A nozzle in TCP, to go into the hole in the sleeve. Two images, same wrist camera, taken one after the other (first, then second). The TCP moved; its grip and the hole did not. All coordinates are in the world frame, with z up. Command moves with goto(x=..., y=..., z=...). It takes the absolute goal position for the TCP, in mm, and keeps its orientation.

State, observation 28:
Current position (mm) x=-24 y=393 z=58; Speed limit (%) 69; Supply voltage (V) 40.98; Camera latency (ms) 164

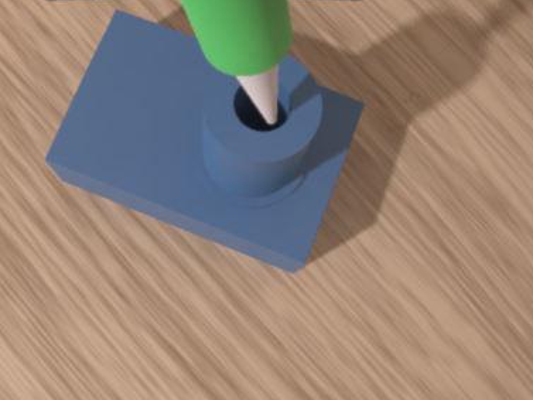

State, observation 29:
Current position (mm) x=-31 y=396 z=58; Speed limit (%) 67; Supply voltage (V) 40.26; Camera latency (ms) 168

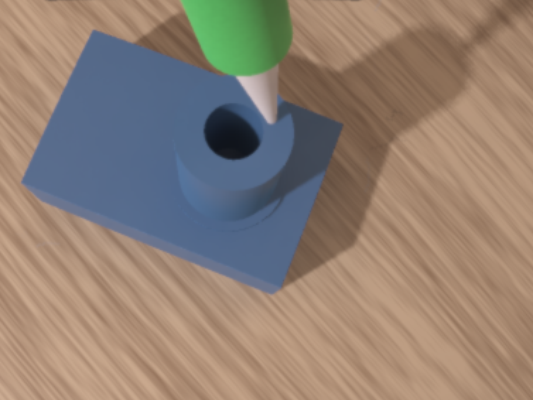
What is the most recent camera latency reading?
168 ms
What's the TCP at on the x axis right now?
-31 mm
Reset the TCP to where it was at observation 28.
goto(x=-24, y=393, z=58)
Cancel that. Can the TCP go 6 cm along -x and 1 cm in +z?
goto(x=-91, y=396, z=68)
